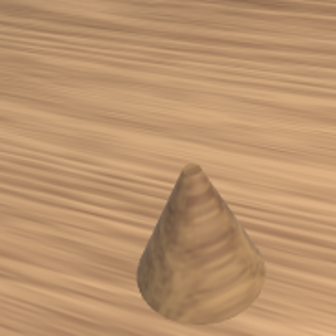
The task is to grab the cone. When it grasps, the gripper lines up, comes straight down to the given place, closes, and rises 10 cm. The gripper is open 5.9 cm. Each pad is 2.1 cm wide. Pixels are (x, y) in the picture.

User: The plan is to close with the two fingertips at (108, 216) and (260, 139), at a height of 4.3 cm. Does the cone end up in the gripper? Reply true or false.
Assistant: true
